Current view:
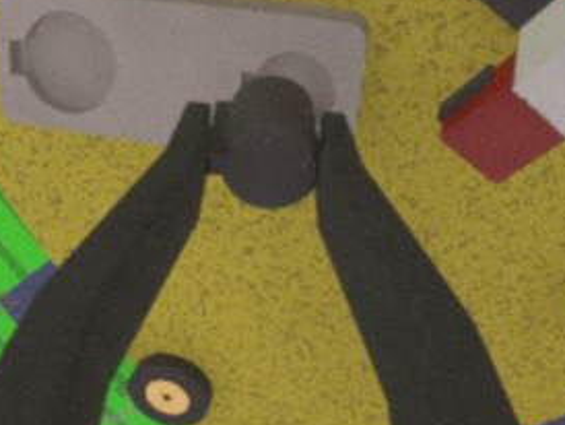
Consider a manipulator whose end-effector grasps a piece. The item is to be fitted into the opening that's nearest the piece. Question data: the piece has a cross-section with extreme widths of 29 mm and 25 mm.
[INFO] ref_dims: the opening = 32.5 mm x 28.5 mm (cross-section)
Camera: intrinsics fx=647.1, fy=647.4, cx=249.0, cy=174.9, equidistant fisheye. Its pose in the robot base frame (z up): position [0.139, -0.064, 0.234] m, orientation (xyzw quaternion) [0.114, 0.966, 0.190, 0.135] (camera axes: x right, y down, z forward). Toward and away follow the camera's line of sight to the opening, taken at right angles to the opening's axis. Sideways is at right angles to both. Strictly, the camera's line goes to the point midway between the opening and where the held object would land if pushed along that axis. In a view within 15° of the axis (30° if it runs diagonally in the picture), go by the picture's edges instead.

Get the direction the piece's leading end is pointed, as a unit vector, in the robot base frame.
[0.13, -0.18, -0.98]
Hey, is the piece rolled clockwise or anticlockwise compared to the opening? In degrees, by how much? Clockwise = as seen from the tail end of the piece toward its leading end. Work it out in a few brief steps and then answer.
Across its leading end, its midline runs from [226, 109] to [316, 116]
Matched to the opening, that would run from [226, 109] to [316, 116]
So it's rolled about 0°
Answer: 0°
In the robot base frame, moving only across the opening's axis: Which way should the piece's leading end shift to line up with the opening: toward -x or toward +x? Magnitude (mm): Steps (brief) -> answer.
Move to the right ≈ 2.6 mm, along [-0.72, 0.69, 0.00]
Move away from the viewer ≈ 1.6 mm, along [0.69, 0.72, 0.00]
x: 2.6 × -0.72 + 1.6 × 0.69 = -0.8 mm
Answer: 0.8 mm -x
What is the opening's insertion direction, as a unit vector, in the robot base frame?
[0.00, 0.00, -1.00]
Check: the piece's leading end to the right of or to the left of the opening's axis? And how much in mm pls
2.6 mm left
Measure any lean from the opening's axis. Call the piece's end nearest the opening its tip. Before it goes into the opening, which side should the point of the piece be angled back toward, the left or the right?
It should be angled back toward the right.
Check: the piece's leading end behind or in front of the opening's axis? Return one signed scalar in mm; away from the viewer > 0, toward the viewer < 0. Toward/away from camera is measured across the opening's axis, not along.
-1.6
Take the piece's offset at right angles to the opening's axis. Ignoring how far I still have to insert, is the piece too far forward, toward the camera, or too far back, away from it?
It's too far forward.
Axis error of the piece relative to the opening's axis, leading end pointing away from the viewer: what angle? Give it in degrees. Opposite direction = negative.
-2
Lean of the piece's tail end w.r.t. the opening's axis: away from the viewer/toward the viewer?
away
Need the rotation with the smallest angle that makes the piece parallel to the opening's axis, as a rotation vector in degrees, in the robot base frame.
[10, 8, 0]
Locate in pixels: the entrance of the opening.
[293, 92]
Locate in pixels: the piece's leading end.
[271, 112]
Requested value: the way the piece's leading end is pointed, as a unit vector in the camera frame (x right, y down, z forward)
[0.04, -0.52, 0.85]
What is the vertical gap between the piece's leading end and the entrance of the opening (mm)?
30.3
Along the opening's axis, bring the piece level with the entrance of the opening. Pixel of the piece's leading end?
[288, 84]
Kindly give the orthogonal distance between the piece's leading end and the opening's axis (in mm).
3.0
